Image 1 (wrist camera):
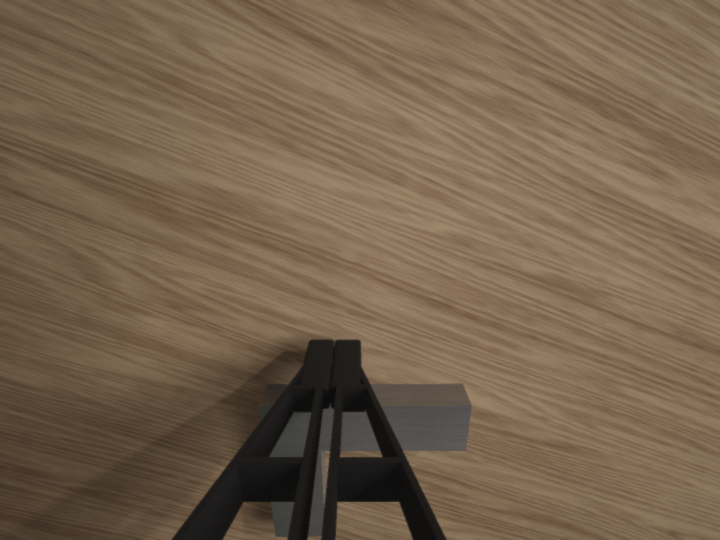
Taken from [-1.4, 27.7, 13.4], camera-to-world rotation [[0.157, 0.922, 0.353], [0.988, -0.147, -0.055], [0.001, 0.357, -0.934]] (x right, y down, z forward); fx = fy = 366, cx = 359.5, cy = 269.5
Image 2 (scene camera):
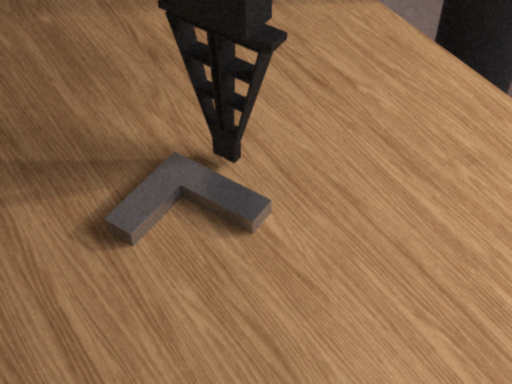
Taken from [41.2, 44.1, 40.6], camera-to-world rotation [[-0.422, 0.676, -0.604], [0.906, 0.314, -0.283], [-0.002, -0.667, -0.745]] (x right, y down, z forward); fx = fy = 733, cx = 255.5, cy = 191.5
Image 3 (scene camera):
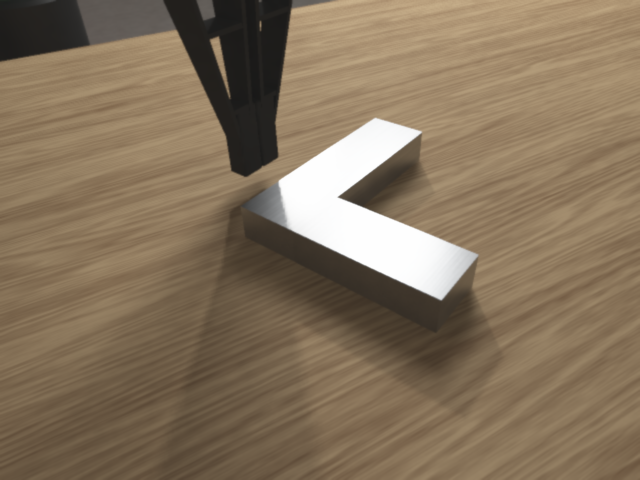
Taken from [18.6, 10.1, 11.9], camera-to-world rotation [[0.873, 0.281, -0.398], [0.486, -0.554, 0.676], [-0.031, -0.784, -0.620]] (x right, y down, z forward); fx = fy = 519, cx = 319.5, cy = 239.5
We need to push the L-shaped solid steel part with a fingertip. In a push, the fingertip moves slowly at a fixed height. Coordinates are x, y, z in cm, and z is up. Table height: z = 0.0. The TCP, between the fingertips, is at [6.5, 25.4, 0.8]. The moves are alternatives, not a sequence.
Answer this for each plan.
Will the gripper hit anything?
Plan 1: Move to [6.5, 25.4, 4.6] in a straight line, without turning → No
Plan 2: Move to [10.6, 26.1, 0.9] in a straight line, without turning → Yes
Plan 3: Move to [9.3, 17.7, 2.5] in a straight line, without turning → No
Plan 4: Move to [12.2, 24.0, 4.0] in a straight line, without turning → No
